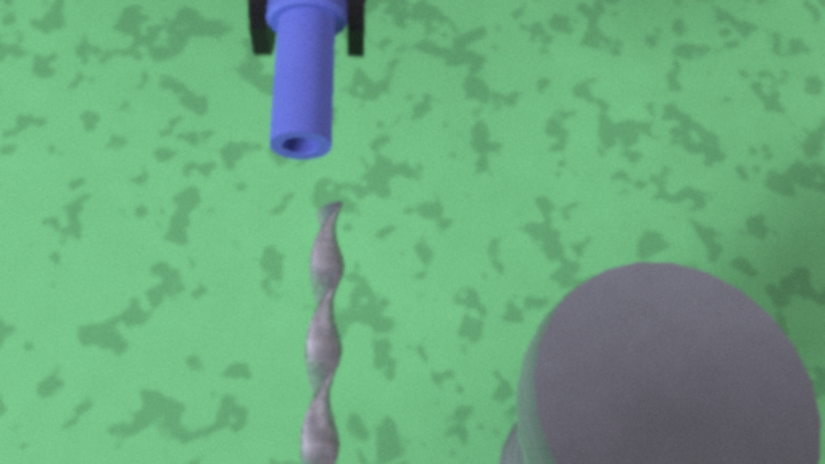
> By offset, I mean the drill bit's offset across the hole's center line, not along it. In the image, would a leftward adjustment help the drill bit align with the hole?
Yes
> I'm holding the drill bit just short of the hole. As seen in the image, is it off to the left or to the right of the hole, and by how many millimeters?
To the right, 3.5 mm
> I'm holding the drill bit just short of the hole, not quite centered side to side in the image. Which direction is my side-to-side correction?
Leftward.
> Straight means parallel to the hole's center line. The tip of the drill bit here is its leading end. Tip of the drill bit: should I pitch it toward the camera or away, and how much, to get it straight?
Toward, 11°
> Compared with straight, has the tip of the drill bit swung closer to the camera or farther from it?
farther
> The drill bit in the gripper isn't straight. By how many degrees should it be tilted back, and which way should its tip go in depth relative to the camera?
11°, tip toward the camera
